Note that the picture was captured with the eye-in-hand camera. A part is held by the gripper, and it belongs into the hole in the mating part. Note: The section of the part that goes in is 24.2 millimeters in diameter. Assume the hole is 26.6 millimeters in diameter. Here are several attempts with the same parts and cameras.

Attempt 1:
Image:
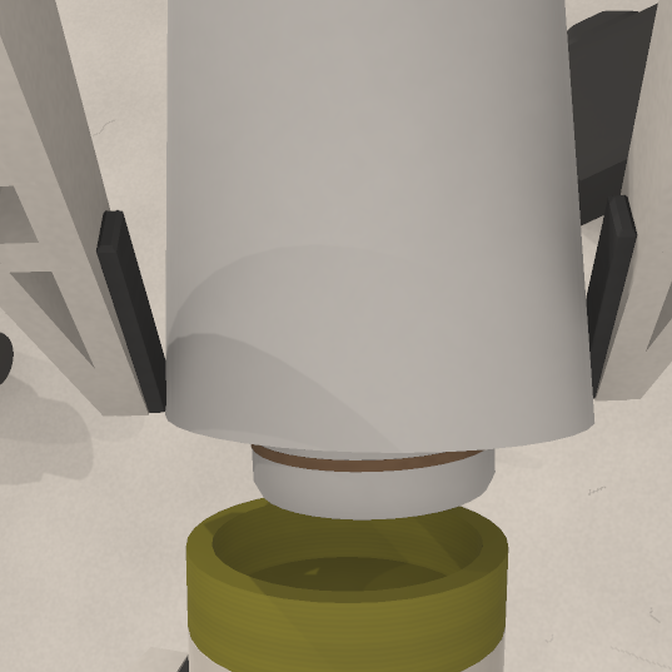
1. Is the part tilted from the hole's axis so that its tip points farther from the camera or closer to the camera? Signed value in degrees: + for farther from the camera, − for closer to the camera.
0
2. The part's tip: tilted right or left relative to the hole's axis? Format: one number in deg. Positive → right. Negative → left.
2
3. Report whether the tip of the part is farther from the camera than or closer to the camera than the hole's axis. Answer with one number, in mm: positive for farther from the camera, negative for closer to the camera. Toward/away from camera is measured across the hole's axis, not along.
2.9

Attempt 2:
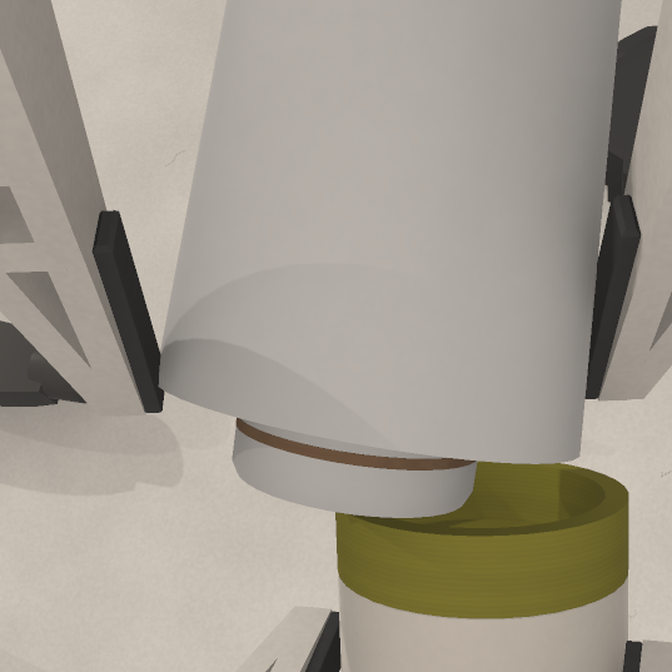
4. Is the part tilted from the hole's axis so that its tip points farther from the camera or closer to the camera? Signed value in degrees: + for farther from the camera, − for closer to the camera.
-1
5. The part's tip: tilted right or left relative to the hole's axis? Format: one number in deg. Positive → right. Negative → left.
-10
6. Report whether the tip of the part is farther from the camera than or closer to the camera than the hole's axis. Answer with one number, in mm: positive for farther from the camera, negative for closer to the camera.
-8.6

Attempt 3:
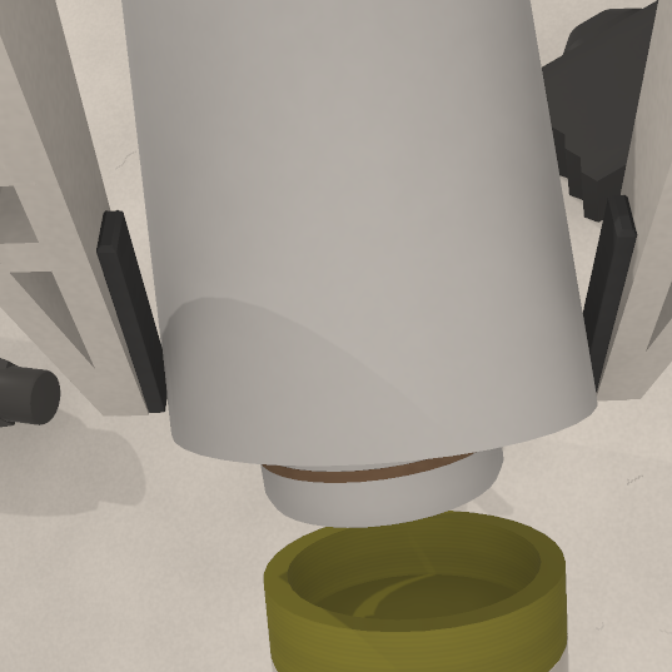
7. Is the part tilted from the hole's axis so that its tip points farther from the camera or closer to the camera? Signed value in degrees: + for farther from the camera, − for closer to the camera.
2
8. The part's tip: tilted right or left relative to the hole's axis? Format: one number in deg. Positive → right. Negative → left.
4
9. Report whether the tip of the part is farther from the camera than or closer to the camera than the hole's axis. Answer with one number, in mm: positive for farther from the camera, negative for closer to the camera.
-2.0

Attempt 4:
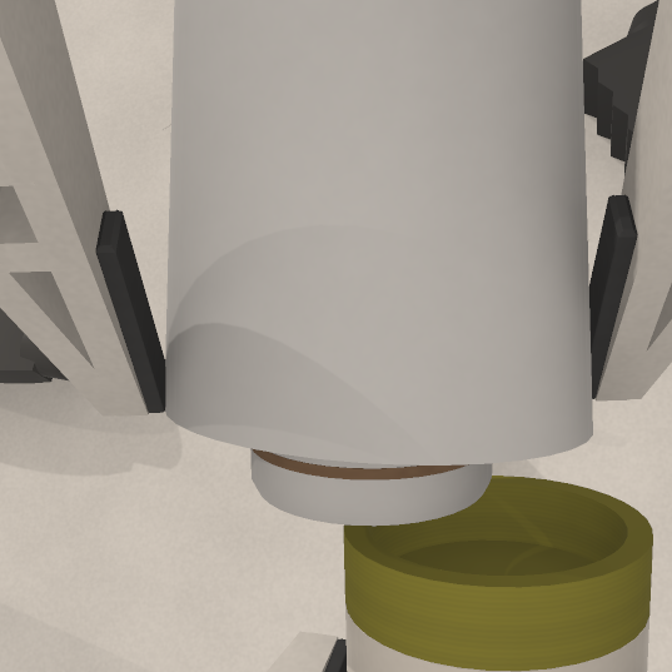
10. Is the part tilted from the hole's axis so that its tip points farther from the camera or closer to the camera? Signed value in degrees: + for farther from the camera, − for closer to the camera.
2
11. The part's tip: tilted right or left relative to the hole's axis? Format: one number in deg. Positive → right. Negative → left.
-1
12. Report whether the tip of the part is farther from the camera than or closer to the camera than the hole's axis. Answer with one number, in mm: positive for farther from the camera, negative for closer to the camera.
-1.8

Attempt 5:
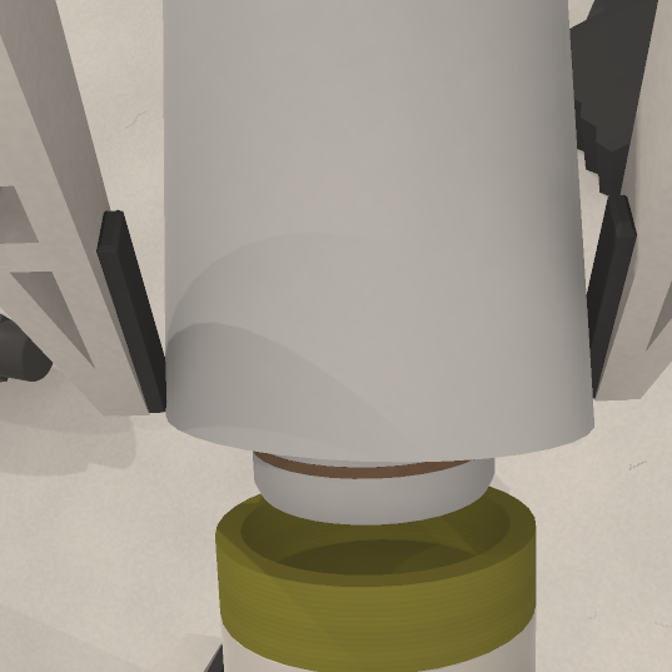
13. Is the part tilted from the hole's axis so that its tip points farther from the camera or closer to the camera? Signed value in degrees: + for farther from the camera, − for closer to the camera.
2
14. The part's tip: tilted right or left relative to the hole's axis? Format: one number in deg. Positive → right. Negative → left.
0
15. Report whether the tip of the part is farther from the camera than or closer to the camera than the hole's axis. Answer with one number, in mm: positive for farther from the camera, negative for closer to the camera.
2.8

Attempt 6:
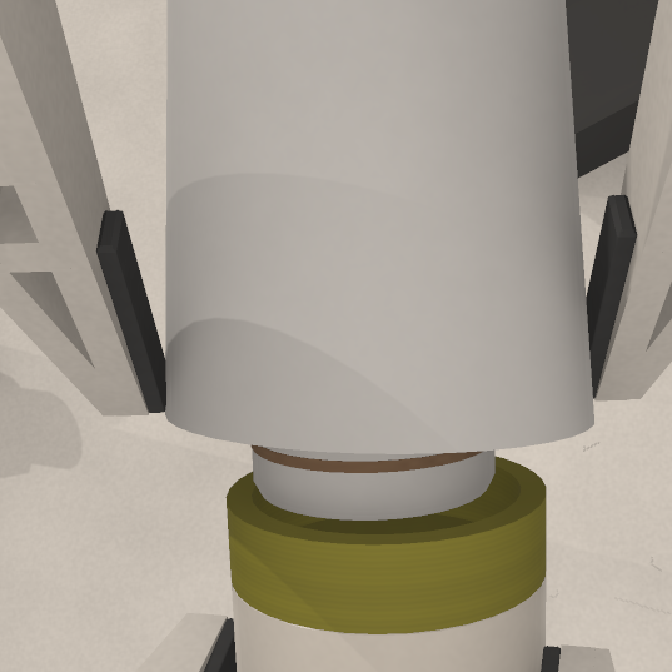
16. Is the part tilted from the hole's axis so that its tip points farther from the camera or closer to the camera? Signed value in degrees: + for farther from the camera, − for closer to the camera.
0
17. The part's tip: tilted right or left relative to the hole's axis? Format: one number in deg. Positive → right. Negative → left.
0
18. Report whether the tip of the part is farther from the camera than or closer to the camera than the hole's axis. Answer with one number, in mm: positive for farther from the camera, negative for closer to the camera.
1.5

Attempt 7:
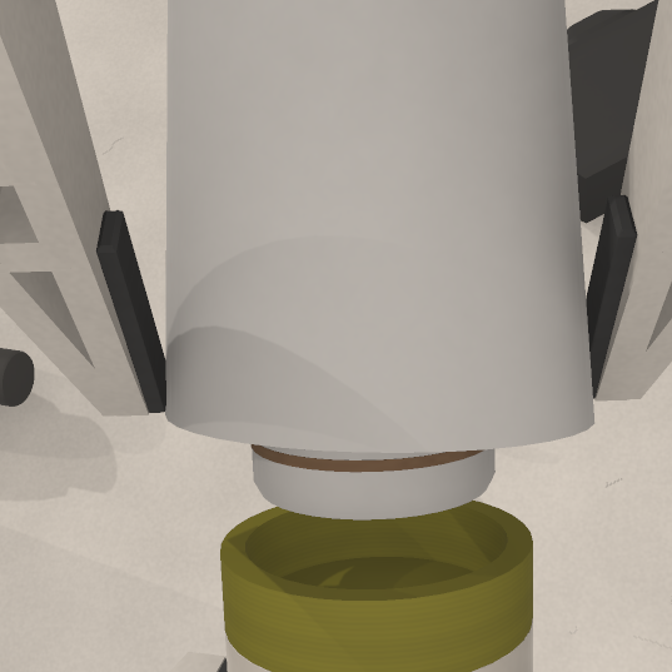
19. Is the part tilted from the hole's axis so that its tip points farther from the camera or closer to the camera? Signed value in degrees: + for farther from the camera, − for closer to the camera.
0
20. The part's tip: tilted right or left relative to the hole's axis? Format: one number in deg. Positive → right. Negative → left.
0
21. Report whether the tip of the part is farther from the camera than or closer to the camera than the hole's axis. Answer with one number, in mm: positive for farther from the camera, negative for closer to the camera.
0.0
